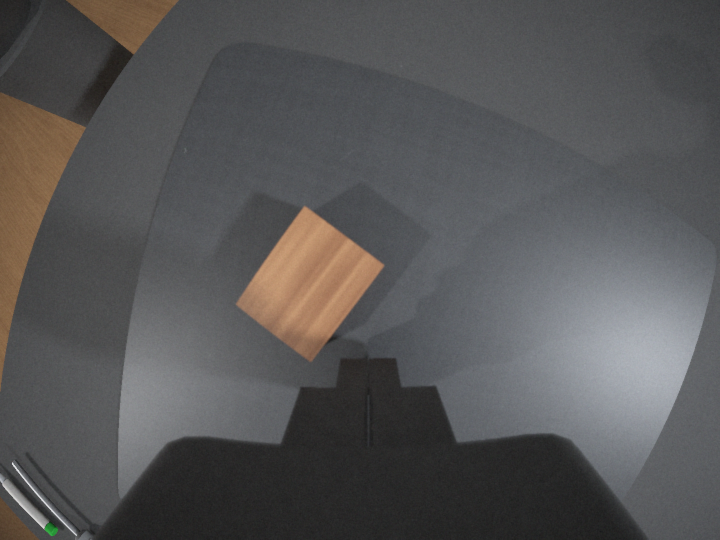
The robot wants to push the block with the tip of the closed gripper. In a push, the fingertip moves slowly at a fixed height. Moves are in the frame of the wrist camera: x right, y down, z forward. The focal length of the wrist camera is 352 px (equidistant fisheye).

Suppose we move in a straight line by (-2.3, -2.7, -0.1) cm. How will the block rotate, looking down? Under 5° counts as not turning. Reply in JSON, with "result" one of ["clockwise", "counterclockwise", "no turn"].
{"result": "clockwise"}

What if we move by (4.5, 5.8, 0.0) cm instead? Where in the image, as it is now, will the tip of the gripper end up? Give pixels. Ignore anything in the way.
(462, 488)

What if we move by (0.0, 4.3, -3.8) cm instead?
(369, 523)

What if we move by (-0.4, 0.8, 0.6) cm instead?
(359, 394)

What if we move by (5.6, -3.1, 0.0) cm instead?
(501, 305)
